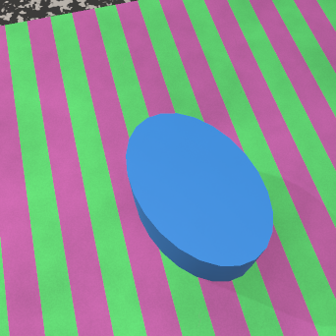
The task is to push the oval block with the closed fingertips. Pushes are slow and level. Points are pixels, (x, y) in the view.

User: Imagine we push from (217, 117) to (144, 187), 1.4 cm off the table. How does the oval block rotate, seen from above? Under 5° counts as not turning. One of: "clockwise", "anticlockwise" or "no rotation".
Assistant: anticlockwise
